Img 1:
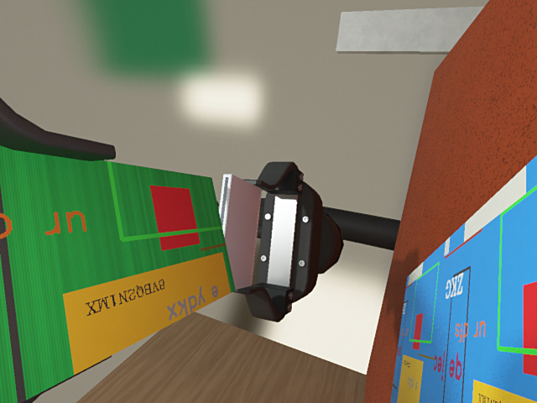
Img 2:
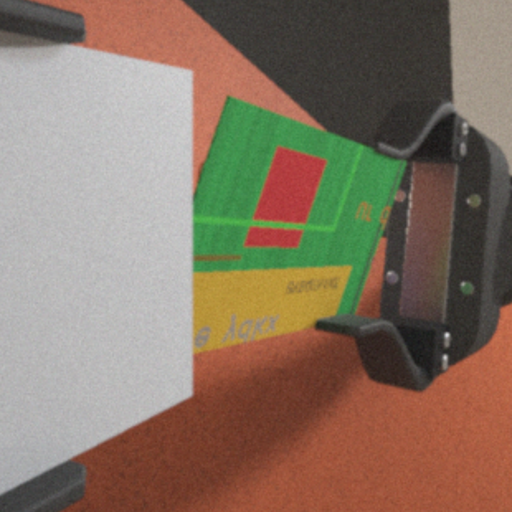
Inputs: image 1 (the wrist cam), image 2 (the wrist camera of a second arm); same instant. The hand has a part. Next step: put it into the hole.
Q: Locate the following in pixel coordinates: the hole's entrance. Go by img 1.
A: (220, 232)
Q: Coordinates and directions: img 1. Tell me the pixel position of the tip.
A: (222, 232)
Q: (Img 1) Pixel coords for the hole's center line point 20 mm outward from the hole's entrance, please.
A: (195, 229)
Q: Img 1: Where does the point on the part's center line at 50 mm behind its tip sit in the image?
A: (134, 246)
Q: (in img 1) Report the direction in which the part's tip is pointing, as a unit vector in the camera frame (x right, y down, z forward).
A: [0.41, 0.02, 0.91]
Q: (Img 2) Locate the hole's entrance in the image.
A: (183, 232)
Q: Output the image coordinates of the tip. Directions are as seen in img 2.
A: (182, 229)
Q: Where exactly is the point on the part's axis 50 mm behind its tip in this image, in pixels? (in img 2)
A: (321, 236)
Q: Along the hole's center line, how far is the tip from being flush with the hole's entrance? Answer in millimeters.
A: 3.6 mm
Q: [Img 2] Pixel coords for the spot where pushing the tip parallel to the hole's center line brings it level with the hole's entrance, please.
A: (167, 232)
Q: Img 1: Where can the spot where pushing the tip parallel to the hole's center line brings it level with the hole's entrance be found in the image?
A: (226, 233)
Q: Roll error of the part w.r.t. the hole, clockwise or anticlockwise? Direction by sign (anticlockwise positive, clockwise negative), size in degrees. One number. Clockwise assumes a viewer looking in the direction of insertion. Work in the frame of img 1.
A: 17.1
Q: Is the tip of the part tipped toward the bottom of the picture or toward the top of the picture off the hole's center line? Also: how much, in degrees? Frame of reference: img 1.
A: Up, 8.0°
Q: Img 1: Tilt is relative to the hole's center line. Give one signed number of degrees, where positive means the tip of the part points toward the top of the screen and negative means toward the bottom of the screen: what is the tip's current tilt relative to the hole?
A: 8.0
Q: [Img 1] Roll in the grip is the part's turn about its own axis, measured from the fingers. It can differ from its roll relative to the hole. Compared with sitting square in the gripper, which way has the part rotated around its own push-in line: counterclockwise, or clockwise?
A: It has rotated counterclockwise, by 14.6 degrees.
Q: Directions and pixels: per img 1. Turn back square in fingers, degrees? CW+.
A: +14.6°
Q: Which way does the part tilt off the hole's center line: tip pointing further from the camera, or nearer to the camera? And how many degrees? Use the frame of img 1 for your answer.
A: Nearer, 1.0°
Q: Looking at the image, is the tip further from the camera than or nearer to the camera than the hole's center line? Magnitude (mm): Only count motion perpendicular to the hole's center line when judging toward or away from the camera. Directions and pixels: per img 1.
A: Nearer, 3.6 mm
